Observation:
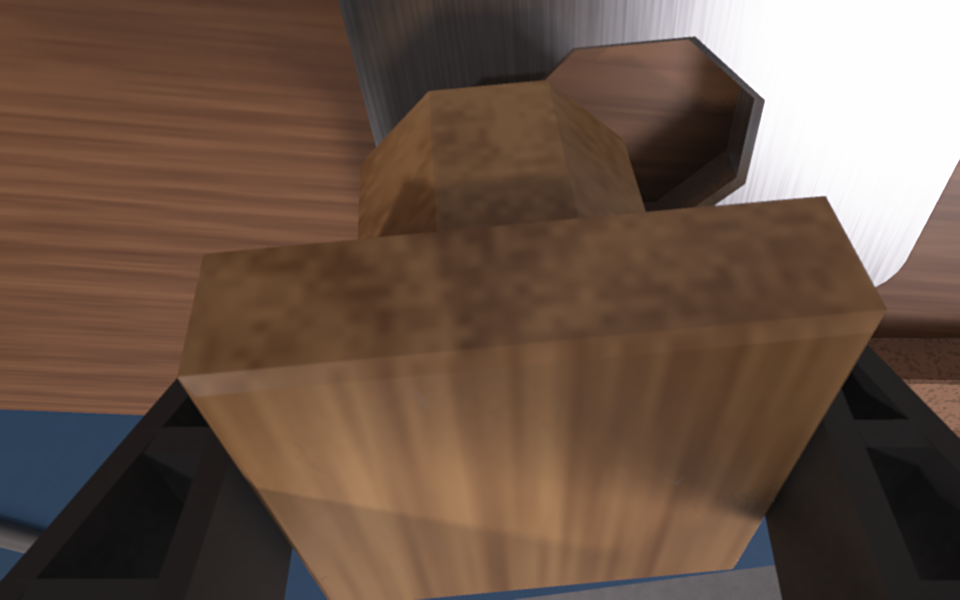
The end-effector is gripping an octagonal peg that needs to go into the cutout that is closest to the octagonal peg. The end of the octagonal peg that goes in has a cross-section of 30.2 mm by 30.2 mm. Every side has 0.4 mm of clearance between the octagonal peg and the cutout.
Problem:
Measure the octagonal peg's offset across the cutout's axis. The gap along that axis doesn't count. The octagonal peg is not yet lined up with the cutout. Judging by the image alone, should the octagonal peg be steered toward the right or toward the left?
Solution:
Toward the right

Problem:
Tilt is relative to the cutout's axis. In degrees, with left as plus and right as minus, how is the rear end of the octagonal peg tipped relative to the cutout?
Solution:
-3°

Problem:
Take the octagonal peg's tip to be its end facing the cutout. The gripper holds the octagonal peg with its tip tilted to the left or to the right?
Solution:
The tip is tilted to the left.

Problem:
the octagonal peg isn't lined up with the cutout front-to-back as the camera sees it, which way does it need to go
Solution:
back, away from the camera

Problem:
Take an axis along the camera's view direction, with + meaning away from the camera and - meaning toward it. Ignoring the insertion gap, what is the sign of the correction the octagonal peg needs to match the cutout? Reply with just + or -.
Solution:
+

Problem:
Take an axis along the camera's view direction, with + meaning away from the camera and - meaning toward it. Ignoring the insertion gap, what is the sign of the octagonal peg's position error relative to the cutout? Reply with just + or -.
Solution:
-
